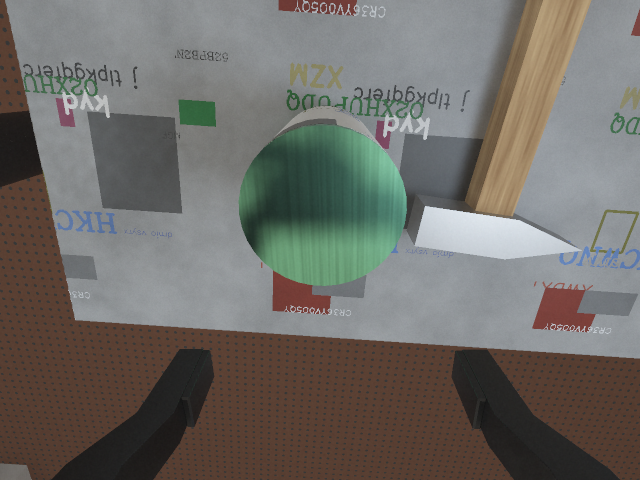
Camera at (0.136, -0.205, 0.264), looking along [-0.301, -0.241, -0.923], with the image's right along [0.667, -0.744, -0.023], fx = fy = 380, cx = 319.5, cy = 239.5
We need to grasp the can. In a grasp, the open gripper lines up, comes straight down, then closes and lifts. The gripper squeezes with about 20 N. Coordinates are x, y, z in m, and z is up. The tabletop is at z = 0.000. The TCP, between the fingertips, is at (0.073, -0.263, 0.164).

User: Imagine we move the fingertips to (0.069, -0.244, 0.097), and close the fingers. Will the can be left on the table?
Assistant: Yes

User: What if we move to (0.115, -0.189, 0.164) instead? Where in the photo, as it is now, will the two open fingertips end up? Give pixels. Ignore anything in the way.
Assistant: (70, 109) and (384, 103)

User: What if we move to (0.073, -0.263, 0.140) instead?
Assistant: (230, 320) and (433, 320)

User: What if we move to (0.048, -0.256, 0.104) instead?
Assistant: (205, 301) and (366, 301)

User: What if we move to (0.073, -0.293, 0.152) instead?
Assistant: (286, 384) and (496, 384)

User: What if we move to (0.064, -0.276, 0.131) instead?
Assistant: (246, 340) and (432, 340)

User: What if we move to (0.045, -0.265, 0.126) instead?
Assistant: (203, 344) and (380, 344)

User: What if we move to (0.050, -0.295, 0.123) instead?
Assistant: (263, 369) and (432, 370)

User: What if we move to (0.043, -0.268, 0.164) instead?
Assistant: (176, 420) and (396, 421)
